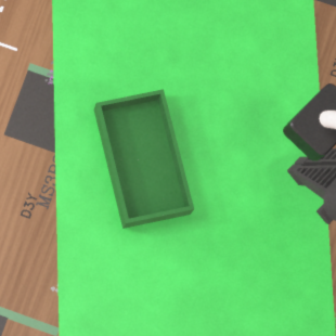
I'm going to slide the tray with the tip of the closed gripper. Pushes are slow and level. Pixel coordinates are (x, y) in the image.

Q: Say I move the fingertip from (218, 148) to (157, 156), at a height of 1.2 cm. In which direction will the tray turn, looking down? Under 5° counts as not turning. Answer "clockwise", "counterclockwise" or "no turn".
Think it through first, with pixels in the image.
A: In the image, it goes mostly left.
The center of mass is at (142, 159).
The push's line passes through the center of mass.
Pushing left, through the center of mass, slides it with almost no turn.
Answer: no turn
